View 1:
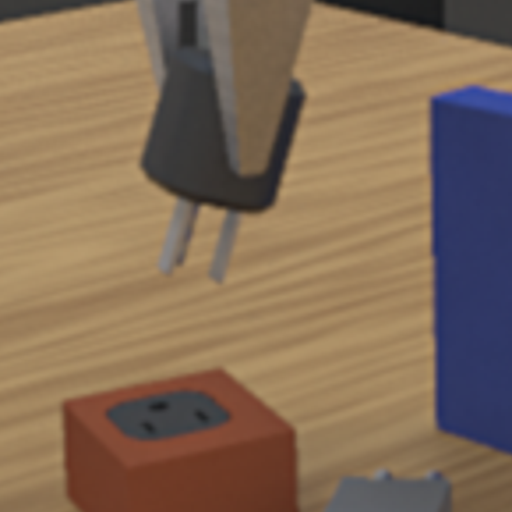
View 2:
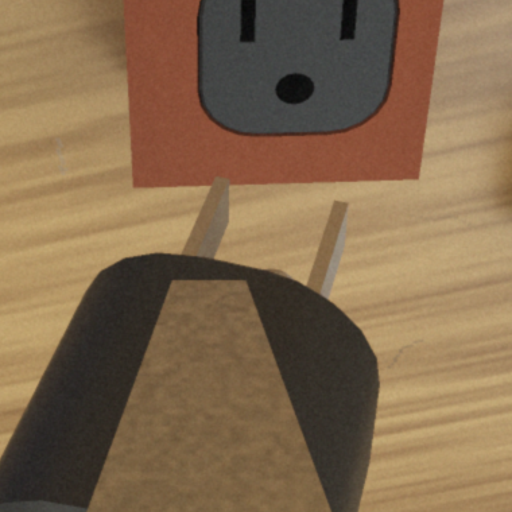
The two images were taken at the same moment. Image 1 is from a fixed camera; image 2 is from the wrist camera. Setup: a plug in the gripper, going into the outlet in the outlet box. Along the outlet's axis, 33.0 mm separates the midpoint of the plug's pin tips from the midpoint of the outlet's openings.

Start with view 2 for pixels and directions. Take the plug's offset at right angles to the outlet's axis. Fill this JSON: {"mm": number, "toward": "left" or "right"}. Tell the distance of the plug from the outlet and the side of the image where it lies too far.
{"mm": 5.2, "toward": "left"}
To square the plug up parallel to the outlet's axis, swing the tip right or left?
left
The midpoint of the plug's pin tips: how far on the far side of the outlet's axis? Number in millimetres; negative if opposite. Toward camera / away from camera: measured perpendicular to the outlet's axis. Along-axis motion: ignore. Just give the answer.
0.5
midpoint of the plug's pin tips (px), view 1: (181, 271)
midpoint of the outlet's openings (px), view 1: (167, 414)
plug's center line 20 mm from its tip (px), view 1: (206, 186)
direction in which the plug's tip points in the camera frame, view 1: [-0.27, 0.96, -0.06]
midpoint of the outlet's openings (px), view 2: (296, 52)
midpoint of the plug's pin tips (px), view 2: (279, 243)
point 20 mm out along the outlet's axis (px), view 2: (313, 154)
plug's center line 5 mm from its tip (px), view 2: (267, 276)
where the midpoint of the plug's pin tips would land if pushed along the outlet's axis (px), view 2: (256, 61)
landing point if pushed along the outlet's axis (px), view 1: (186, 408)
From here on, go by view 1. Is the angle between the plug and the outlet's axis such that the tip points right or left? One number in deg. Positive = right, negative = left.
-18.1
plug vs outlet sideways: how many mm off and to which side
4.4 mm, right
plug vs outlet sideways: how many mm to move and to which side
4.4 mm, left
